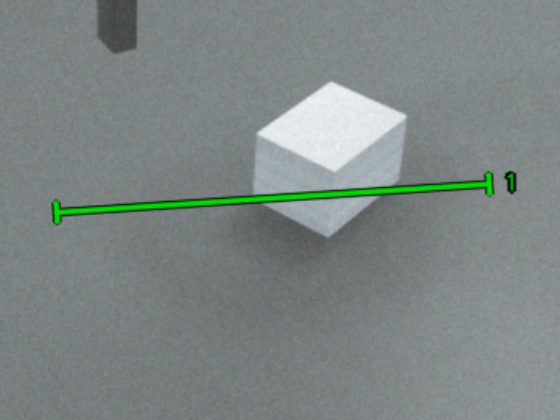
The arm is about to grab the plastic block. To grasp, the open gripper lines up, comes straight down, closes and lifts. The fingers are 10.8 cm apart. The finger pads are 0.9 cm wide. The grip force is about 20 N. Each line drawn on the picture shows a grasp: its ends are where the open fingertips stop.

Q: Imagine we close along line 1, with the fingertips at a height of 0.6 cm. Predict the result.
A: It slips out as the fingers close.
